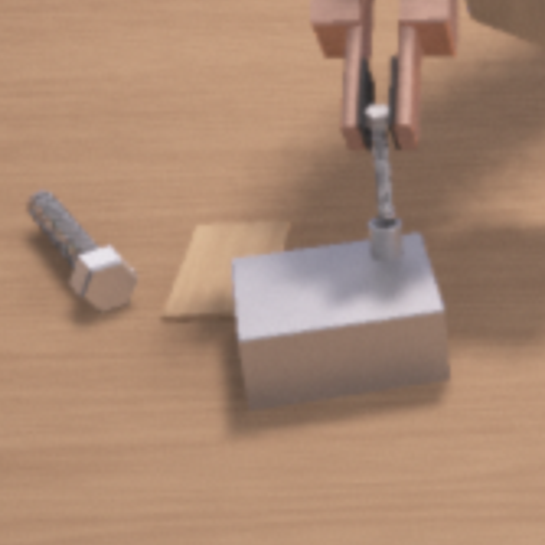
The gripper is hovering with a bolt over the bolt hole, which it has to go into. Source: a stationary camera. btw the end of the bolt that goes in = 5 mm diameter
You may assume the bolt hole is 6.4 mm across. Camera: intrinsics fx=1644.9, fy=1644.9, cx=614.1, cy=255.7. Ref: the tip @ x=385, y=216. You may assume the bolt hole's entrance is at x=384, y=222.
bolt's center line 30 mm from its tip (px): x=379, y=136
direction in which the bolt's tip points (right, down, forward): [-0.01, 0.86, 0.51]
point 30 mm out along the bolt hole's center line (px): x=375, y=141
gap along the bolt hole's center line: 0.2 mm
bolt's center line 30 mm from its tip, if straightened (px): x=377, y=135
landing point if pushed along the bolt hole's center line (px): x=385, y=217
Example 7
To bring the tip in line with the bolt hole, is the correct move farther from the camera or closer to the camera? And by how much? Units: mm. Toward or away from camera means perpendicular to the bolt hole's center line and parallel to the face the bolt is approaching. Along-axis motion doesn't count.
Hard to tell from this view: somewhere between 13.0 mm closer and 2.0 mm closer. I'd look again from closer, or from another side.
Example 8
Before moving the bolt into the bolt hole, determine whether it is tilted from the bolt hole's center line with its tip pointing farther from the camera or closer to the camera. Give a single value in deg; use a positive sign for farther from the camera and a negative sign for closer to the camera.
1.3
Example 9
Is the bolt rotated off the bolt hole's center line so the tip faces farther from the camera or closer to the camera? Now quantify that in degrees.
farther, 1.3°
